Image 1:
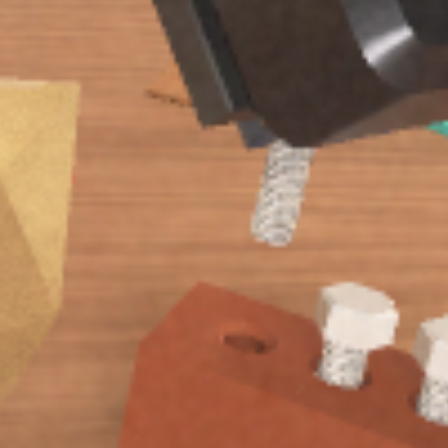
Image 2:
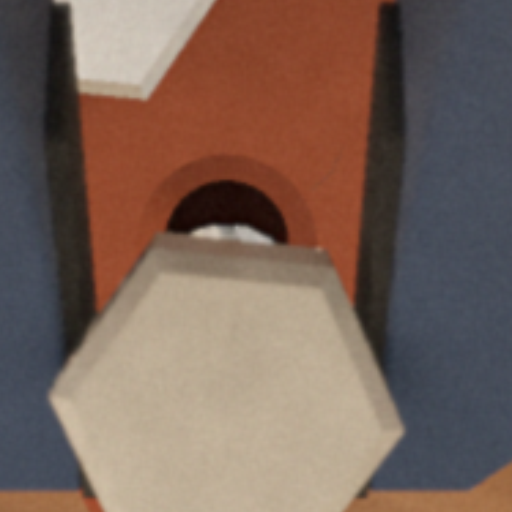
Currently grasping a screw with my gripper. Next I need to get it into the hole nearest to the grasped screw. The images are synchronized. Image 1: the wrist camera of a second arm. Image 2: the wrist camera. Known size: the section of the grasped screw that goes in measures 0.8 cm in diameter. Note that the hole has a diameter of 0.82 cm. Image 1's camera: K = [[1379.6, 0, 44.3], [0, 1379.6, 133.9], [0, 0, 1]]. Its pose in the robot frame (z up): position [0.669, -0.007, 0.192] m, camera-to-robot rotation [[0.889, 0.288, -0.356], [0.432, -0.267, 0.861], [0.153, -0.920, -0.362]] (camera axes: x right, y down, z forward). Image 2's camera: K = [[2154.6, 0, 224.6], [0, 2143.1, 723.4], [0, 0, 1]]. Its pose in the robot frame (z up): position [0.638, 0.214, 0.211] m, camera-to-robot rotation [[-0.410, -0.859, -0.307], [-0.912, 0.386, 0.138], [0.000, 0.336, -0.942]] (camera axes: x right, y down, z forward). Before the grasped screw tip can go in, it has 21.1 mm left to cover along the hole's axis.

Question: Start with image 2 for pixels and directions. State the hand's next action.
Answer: It's lined up and straight, so guide it straight in.
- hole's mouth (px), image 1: [246, 336]
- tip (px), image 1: [270, 235]
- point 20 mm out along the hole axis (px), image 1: [269, 240]
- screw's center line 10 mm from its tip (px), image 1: [282, 185]
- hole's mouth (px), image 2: [226, 247]
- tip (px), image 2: [225, 295]
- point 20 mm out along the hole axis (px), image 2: [226, 293]
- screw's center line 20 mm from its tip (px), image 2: [226, 357]
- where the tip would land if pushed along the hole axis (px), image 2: [225, 247]
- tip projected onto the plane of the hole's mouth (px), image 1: [246, 336]
